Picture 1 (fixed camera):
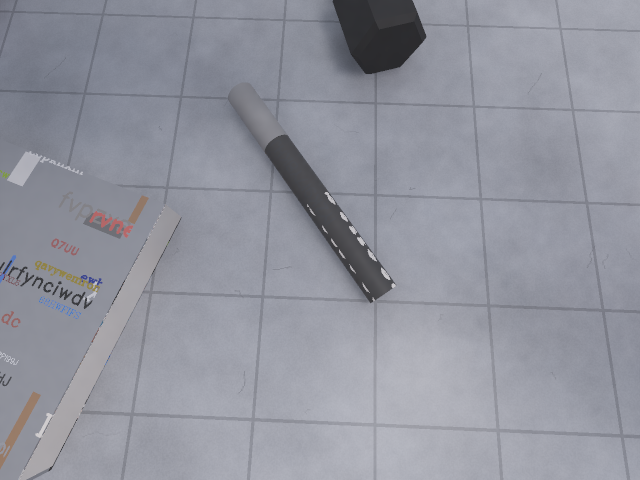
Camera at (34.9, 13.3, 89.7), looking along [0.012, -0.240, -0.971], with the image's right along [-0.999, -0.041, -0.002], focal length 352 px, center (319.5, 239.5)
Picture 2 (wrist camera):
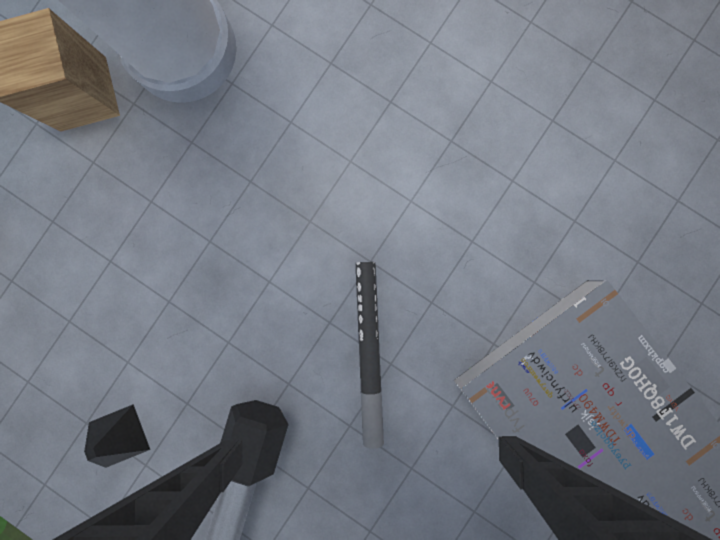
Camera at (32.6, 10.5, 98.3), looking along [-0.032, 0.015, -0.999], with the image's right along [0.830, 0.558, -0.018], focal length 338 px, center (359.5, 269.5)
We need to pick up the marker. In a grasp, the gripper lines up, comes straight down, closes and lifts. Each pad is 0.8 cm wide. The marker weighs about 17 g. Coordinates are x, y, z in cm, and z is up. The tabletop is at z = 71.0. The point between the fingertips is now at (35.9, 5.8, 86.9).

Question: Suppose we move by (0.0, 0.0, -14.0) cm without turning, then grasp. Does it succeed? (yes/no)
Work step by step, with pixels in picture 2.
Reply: Open fingertips: (311, 356) and (425, 354)
Their height above the table: 1.8 cm
Way in: clear.
Between the pads: nothing. They close 0.2 cm short of it.
Answer: no

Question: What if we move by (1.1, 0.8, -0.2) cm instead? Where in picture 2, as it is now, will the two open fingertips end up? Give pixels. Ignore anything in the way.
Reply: (284, 447) and (536, 444)

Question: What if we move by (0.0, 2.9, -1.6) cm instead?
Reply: (300, 367) and (523, 363)

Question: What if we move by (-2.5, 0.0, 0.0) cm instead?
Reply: (182, 409) and (435, 405)

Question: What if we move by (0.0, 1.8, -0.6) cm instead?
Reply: (277, 400) and (520, 396)

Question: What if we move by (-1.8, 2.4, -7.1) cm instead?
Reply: (287, 330) and (443, 327)

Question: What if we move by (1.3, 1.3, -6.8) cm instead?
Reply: (321, 380) and (481, 378)

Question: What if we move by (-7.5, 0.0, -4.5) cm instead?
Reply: (147, 312) and (325, 308)
